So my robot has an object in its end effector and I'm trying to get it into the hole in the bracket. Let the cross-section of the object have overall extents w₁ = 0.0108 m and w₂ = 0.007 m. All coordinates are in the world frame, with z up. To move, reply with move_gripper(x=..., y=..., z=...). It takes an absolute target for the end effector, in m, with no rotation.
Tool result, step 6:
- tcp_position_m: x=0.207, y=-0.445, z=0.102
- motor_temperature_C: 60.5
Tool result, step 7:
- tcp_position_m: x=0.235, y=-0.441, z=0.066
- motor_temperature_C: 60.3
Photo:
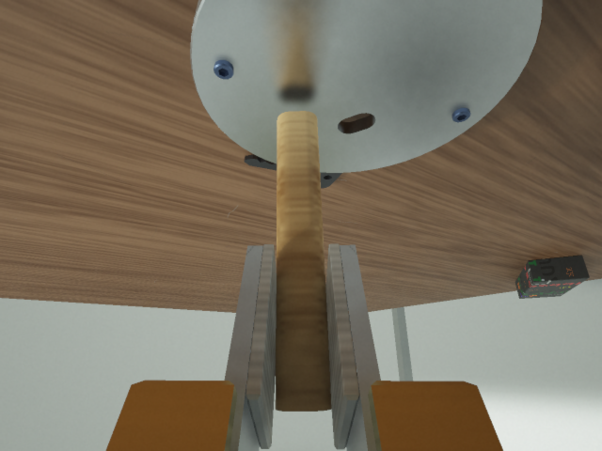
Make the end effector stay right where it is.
move_gripper(x=0.235, y=-0.441, z=0.066)
